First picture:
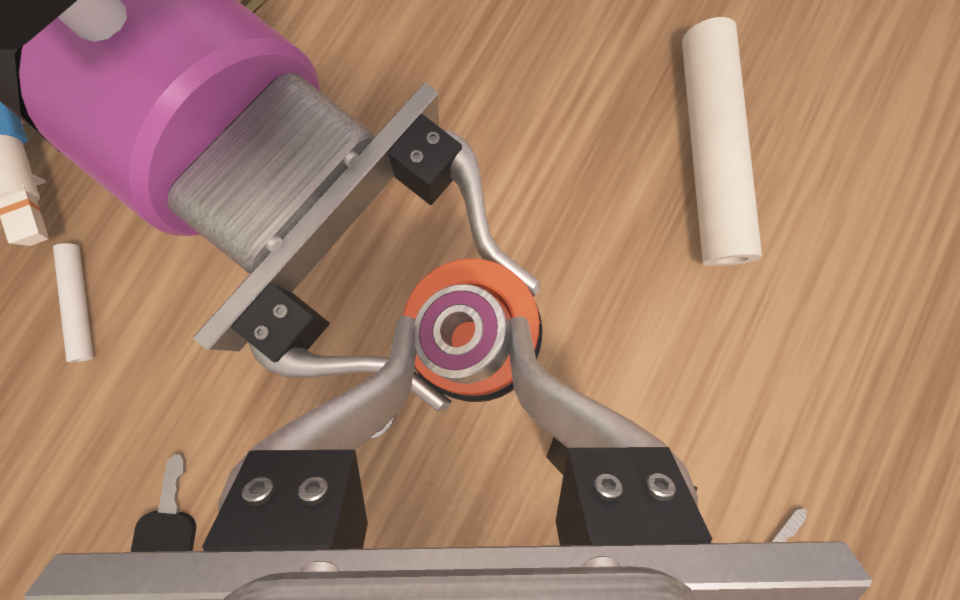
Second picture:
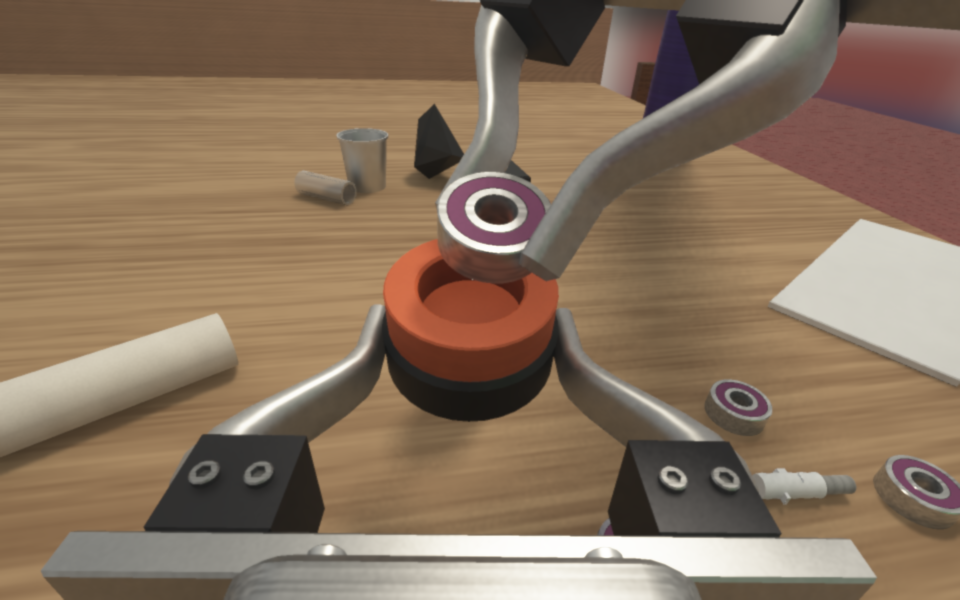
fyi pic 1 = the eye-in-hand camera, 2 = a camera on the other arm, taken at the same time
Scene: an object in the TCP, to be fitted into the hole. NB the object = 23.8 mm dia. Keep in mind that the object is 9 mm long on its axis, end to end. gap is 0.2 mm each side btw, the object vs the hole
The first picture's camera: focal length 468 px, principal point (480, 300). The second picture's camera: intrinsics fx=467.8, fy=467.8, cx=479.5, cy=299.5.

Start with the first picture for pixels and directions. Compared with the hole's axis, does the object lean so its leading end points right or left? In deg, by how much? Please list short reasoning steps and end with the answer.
Leading end at (468, 338)
10 mm back along its center line: (456, 328)
If it were straight, that would be at (464, 331)
The difference has a component of 7.7 px left
At about 4.11 px/mm, that's 7.7 / 4.11 = 1.9 mm
Its rear end leans asin(1.9 / 10) = 11° that way, so its leading end points right
Answer: right, 11°
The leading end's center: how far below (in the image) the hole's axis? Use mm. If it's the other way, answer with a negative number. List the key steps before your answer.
Leading end at (468, 338), hole at (469, 323)
Gap along the axis ≈ 9.1 mm
Pushed straight in, it lands at (471, 343)
Its miss has a component of 20.2 px down in the image
Scale that way ≈ 3.5 px/mm
Offset = 20.2 / 3.5 = 5.8 mm
Answer: 5.8
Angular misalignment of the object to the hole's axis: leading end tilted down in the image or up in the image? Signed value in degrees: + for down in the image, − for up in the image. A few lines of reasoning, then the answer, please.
Leading end at (468, 338)
10 mm back along its center line: (456, 328)
If it were straight, that would be at (464, 331)
The difference has a component of 3.5 px up in the image
At about 4.08 px/mm, that's 3.5 / 4.08 = 0.9 mm
Its rear end leans asin(0.9 / 10) = 5° that way, so its leading end points down in the image
Answer: 5
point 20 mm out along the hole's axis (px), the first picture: (462, 307)
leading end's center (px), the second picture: (491, 240)
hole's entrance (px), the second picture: (471, 283)
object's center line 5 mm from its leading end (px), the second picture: (494, 224)
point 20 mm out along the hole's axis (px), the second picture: (472, 205)
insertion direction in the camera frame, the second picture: [-0.03, 0.74, 0.67]
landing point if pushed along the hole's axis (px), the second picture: (490, 273)
